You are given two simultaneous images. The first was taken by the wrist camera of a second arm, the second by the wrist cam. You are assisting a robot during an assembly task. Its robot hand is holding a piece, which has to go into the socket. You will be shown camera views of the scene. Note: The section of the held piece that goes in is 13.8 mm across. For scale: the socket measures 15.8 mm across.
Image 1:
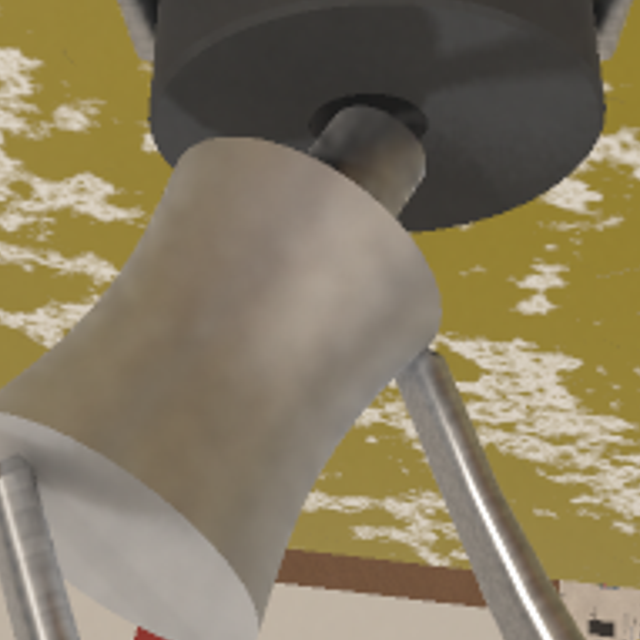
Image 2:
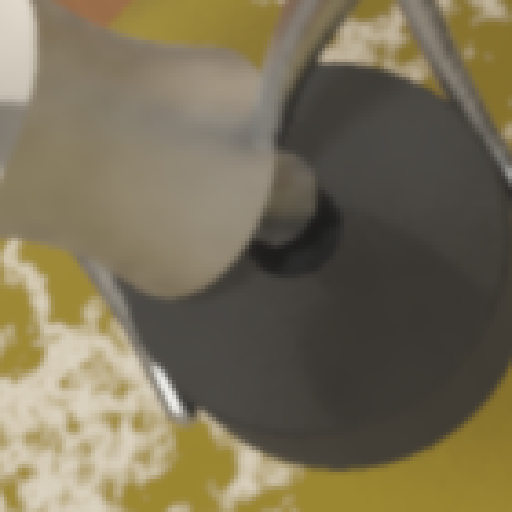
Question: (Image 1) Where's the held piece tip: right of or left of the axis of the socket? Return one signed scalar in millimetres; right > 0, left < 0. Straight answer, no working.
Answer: 1.5

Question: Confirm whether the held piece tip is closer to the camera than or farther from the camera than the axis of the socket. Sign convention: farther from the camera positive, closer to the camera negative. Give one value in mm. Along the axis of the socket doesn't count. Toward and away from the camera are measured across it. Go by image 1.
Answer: -2.6

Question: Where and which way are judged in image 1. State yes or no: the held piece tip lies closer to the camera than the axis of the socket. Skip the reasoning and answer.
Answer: yes

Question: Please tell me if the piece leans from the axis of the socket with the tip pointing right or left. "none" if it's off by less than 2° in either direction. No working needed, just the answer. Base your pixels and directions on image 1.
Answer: right

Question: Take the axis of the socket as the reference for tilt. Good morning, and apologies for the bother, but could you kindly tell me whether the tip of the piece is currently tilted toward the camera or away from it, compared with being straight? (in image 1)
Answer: Away

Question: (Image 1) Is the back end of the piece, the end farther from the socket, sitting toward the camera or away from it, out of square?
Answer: Toward the camera
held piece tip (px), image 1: [380, 145]
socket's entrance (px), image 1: [368, 125]
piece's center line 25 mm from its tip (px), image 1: [280, 284]
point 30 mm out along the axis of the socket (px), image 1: [371, 340]
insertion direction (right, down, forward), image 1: [-0.02, -0.82, 0.57]
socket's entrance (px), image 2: [291, 229]
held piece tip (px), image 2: [285, 200]
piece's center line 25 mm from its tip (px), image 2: [159, 162]
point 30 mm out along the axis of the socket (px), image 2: [237, 153]
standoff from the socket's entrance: 4.5 mm
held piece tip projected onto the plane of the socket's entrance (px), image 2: [292, 210]
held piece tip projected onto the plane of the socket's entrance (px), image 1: [379, 115]

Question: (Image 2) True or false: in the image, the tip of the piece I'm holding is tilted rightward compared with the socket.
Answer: True

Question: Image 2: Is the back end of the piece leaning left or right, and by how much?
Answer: Left, 31°
